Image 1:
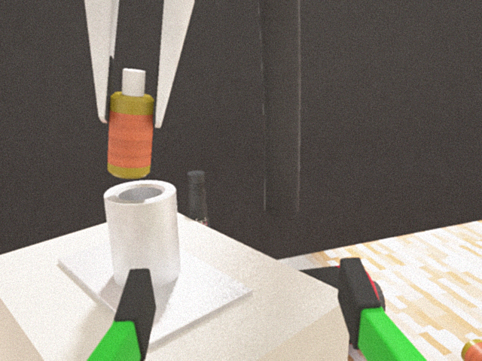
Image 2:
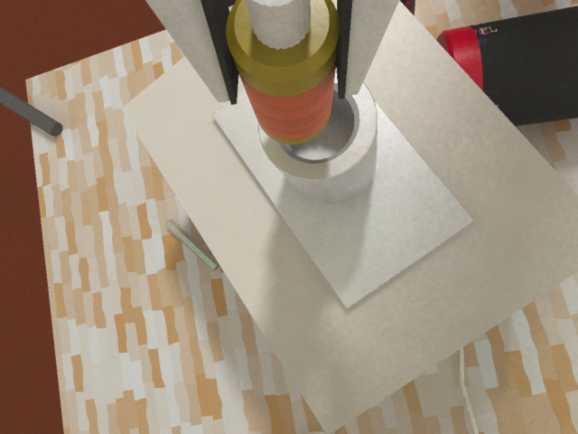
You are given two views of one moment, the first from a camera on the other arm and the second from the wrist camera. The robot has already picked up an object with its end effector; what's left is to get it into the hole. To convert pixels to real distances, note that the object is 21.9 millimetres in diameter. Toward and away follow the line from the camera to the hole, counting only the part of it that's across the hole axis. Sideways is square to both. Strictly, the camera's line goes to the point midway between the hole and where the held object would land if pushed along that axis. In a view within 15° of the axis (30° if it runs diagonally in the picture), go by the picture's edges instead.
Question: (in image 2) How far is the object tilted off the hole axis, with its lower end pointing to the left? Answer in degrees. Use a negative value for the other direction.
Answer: 7.8
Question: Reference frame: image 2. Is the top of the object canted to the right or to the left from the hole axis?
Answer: right
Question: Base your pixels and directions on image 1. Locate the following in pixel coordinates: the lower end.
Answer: (128, 173)
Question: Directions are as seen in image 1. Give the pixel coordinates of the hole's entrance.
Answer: (140, 191)
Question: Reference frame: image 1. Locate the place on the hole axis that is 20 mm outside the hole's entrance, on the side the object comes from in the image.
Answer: (136, 156)
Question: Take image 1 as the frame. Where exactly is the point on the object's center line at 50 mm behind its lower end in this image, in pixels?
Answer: (133, 78)
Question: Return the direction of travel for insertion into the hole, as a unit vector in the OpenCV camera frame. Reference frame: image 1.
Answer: [0.02, 0.95, 0.31]
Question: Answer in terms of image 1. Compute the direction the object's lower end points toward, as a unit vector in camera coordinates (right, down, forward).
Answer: [-0.13, 0.95, 0.29]
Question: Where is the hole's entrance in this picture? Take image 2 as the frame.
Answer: (315, 121)
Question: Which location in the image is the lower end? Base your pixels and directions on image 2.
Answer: (293, 110)
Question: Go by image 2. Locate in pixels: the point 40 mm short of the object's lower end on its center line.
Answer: (282, 28)
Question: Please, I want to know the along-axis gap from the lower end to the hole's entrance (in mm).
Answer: 10.6 mm
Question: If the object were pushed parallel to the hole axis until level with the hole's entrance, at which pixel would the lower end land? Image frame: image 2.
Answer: (300, 123)
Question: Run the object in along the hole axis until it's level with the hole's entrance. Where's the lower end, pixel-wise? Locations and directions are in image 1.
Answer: (130, 192)
